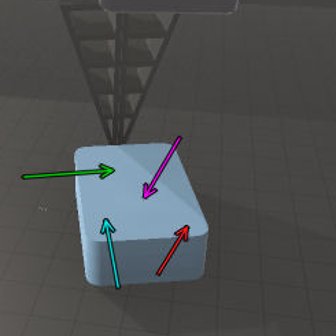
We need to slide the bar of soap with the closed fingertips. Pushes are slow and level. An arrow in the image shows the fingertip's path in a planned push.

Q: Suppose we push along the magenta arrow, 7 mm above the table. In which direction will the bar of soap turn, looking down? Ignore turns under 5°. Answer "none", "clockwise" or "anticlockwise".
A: none
